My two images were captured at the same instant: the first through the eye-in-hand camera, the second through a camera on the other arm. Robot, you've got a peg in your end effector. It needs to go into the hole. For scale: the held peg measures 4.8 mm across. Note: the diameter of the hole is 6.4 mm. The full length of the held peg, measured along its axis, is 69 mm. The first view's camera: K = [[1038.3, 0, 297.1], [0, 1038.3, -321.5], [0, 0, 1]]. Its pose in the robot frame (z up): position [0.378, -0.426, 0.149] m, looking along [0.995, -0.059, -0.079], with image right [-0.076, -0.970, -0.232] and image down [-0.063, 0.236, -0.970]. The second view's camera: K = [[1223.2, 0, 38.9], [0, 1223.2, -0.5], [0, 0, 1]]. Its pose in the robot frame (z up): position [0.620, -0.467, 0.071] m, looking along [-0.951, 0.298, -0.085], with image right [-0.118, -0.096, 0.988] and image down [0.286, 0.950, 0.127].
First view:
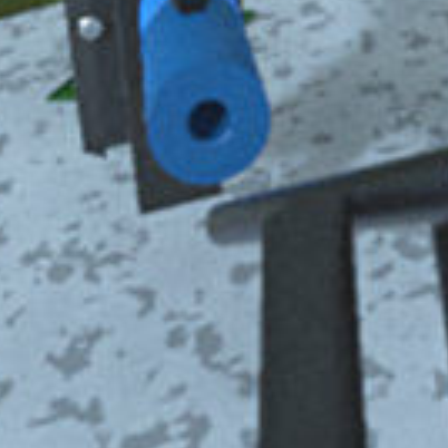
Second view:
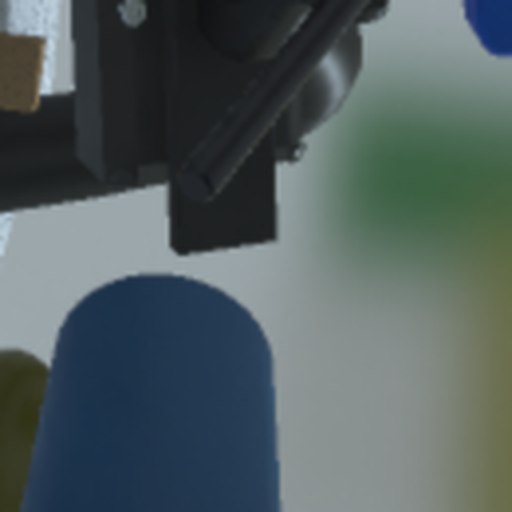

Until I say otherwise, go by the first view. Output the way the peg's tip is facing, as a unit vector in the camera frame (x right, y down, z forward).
[-0.31, 0.48, 0.82]

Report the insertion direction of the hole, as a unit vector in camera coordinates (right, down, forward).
[-0.17, -0.03, 0.99]

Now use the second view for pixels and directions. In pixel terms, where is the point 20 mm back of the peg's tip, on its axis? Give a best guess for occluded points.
(278, 82)

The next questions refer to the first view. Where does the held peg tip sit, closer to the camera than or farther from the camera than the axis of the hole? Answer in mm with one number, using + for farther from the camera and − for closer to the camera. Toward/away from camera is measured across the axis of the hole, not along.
-1.9

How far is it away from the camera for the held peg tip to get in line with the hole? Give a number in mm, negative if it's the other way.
1.9

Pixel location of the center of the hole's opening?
(209, 122)

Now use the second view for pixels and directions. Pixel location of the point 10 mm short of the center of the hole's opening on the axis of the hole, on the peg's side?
(167, 295)

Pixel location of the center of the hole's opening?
(162, 365)

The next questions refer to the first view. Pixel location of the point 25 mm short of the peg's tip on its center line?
(287, 212)

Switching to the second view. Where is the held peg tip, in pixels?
(193, 187)

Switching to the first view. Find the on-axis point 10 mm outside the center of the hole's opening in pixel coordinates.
(215, 154)

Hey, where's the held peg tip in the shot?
(223, 224)

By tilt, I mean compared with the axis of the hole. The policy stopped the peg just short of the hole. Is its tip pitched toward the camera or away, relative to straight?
Its tip is pitched away from the camera.

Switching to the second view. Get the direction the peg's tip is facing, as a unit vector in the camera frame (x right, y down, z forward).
[-0.58, 0.52, -0.62]

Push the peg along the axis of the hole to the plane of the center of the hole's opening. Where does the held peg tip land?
(184, 374)

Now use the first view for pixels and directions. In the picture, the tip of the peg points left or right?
left

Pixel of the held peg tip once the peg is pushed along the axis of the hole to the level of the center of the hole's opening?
(203, 111)

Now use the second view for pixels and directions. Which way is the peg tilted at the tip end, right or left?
Left

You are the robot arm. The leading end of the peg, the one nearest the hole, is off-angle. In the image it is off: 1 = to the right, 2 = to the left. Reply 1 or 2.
2

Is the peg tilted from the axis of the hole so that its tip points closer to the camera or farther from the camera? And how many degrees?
17° farther

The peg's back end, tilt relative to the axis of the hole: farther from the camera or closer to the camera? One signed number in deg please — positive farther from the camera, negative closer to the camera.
-17
